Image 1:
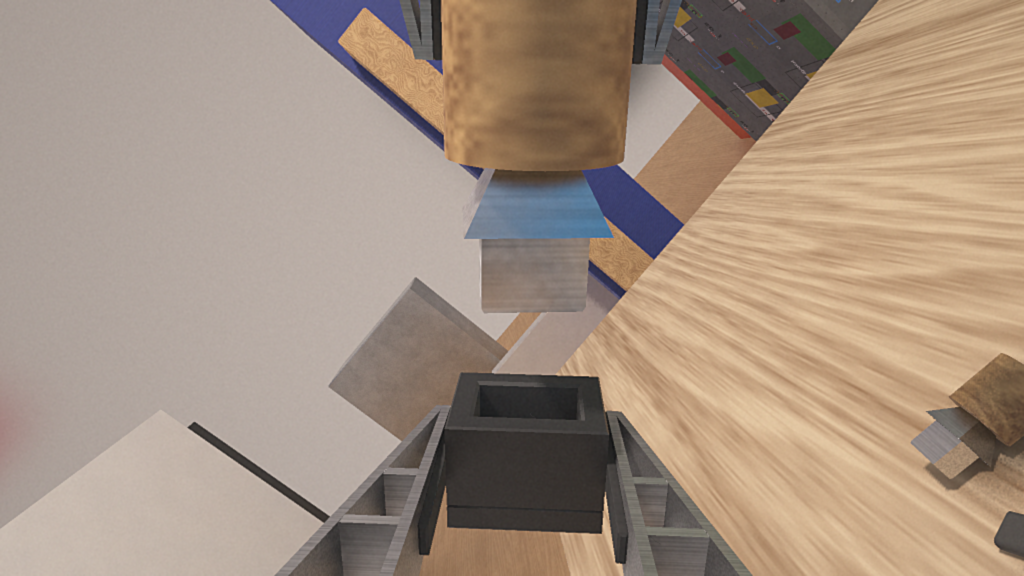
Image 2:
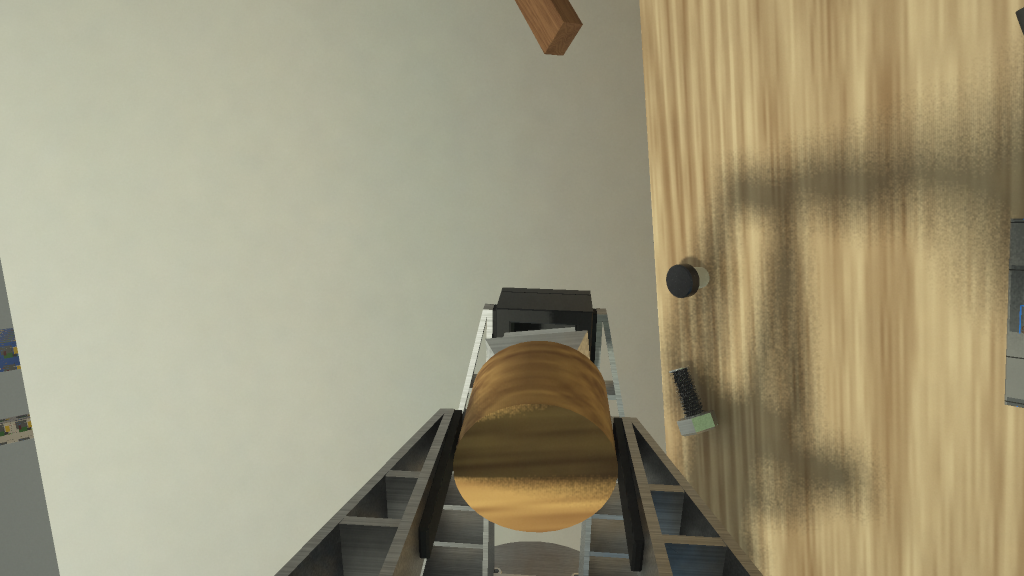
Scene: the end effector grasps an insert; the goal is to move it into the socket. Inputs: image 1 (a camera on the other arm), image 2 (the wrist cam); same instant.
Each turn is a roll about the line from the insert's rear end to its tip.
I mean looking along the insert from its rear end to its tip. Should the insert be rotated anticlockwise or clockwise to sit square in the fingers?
Clockwise
